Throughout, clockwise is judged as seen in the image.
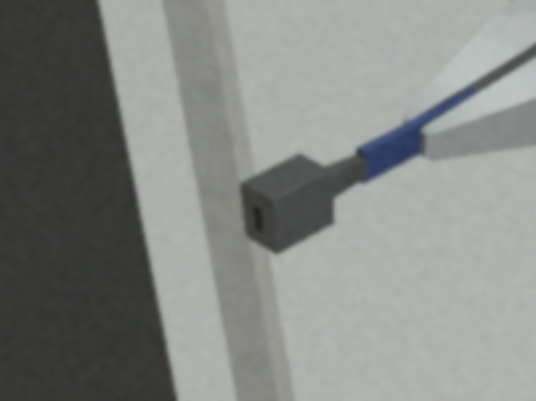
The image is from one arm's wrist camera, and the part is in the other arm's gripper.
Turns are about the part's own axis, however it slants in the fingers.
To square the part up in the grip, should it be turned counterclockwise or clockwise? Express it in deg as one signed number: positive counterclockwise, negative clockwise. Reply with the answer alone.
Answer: -7.0
